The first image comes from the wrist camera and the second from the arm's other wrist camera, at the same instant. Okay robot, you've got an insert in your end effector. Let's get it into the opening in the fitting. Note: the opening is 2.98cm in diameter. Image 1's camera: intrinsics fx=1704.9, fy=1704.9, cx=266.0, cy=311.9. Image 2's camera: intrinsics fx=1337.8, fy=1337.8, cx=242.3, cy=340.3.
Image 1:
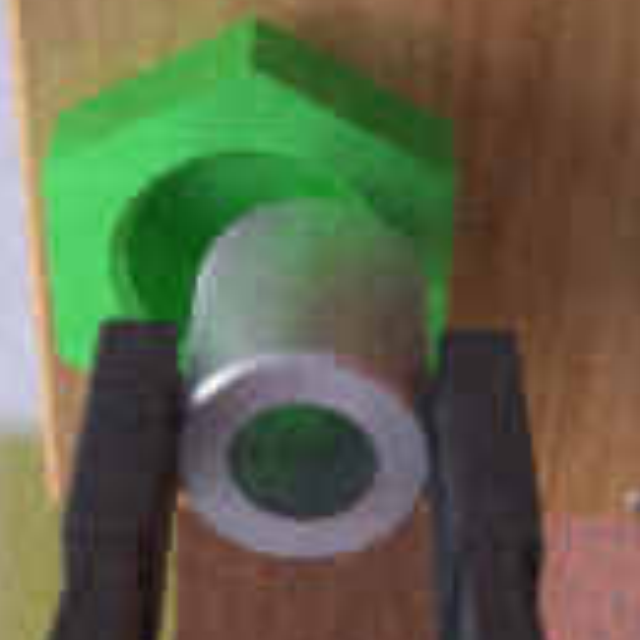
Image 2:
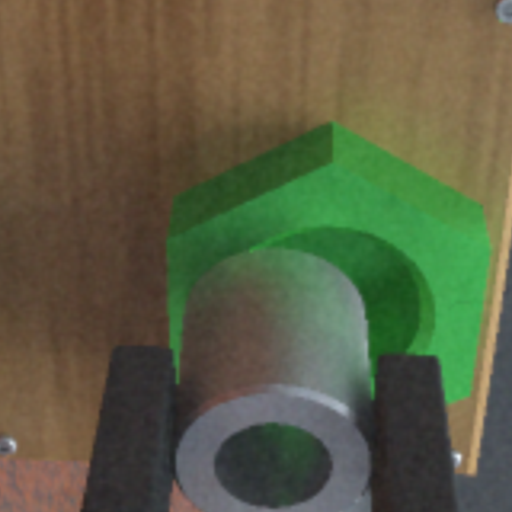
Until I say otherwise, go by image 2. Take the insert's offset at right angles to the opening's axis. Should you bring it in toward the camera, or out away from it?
Out away from it
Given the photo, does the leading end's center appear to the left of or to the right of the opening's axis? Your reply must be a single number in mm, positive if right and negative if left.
-7.6
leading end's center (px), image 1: x=312, y=298
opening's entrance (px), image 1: x=249, y=272
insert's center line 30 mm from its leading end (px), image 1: x=303, y=458
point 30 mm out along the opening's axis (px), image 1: x=235, y=436
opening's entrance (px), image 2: x=324, y=320
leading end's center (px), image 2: x=273, y=322
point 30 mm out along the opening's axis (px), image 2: x=326, y=450
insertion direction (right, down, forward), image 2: [0.04, -0.59, 0.80]
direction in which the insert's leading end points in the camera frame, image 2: [0.02, -0.63, 0.78]
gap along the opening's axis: 3.0 mm
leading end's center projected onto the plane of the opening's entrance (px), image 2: x=274, y=311
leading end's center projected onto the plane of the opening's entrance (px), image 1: x=312, y=284
